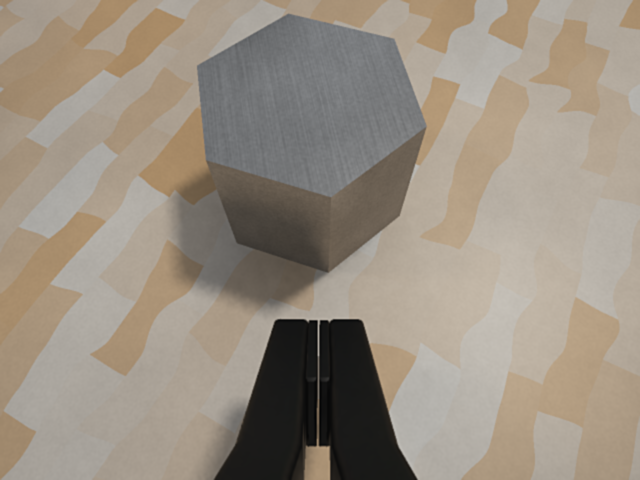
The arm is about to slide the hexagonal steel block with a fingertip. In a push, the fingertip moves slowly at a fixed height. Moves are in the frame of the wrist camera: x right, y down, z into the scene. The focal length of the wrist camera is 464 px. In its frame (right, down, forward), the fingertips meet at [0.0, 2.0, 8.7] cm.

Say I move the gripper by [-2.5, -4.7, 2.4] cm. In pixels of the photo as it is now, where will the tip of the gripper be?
[213, 128]

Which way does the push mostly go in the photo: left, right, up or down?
up

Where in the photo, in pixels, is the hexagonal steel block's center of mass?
[309, 149]

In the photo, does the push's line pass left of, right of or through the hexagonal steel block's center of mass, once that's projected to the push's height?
Left of it

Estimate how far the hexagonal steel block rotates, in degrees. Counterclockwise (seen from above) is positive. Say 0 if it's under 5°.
-33
